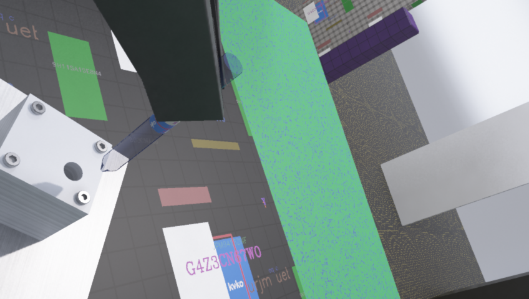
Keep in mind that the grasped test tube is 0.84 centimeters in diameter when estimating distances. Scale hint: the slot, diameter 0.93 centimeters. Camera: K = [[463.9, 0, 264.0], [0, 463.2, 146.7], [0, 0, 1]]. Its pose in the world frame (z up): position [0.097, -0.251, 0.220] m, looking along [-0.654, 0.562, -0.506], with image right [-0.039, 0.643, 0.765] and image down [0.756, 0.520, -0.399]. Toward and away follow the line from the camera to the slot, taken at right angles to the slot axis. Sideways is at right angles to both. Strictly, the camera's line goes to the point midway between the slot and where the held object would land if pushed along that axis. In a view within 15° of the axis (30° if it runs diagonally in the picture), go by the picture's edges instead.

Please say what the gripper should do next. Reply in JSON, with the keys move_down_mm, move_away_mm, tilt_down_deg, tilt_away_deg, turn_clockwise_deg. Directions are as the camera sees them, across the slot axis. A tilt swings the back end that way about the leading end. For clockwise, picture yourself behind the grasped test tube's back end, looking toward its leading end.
{"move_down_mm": -6.4, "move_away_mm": -0.6, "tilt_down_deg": 4, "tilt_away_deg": 3, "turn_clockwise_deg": 0}

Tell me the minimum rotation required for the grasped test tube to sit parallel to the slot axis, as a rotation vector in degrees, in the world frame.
[-5, -1, 0]

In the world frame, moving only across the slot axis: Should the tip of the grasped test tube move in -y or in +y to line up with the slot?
-y

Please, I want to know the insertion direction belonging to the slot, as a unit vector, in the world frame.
[0.00, 0.00, -1.00]

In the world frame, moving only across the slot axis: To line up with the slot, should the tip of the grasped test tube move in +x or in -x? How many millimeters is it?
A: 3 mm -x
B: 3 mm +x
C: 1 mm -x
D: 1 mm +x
A
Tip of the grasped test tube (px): [102, 169]
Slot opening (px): [73, 171]
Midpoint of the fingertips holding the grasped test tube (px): [191, 99]
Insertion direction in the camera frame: [-0.76, 0.40, 0.51]
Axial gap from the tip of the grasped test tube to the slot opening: 15 mm
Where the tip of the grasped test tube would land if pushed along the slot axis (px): [82, 182]
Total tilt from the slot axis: 5 degrees
